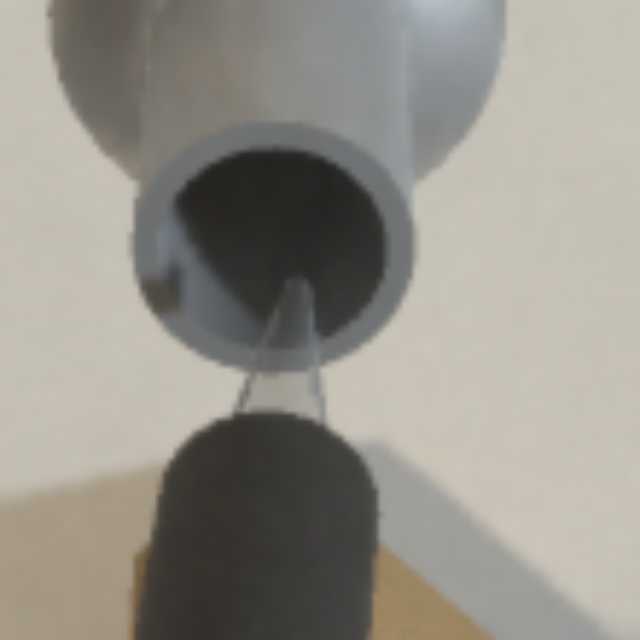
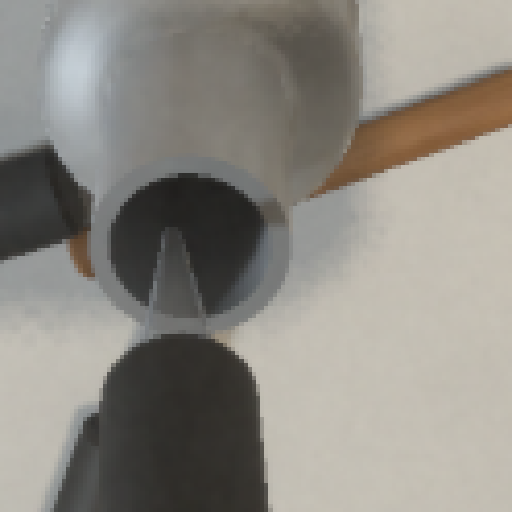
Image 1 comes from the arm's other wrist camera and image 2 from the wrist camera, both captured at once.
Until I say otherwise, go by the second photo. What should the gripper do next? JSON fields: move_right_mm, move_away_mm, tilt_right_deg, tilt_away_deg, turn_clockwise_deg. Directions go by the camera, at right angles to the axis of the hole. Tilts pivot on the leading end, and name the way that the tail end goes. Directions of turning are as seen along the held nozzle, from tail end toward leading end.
{"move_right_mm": 1.7, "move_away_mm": 1.9, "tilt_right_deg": -3, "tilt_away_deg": -1, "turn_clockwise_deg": 0}
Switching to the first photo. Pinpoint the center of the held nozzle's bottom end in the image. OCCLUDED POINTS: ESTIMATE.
(297, 287)
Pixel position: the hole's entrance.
(273, 249)
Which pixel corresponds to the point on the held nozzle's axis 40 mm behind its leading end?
(257, 594)
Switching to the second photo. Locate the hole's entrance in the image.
(189, 247)
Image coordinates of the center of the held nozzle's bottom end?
(172, 235)
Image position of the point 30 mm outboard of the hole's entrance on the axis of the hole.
(179, 407)
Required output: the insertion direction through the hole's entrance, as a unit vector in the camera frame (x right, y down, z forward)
[0.00, -0.49, 0.87]
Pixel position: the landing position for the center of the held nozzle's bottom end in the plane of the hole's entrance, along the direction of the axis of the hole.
(172, 227)
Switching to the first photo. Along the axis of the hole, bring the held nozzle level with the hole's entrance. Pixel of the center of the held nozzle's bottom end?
(297, 276)
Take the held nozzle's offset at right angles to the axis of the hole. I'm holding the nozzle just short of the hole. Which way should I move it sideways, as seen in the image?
Left.
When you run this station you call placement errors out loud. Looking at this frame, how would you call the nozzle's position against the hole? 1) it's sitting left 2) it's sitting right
2
